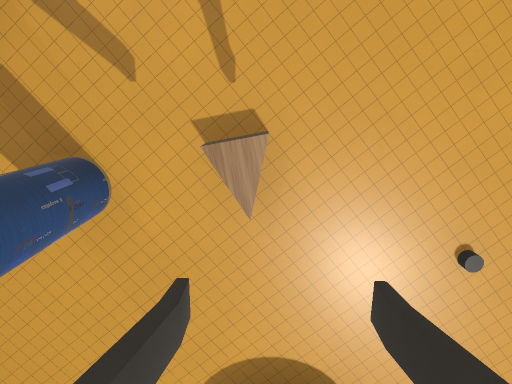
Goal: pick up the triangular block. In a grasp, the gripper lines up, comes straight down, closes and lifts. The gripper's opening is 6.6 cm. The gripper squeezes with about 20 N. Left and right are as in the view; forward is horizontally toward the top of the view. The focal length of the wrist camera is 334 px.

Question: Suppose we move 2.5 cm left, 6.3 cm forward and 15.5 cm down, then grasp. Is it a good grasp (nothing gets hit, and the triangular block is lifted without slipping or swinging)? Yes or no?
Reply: No

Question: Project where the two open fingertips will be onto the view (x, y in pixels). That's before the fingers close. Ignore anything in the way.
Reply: [195, 113] and [281, 114]

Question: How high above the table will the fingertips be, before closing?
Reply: 1.0 cm

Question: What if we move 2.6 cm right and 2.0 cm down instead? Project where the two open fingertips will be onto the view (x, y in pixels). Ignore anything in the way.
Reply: [260, 272] and [418, 274]
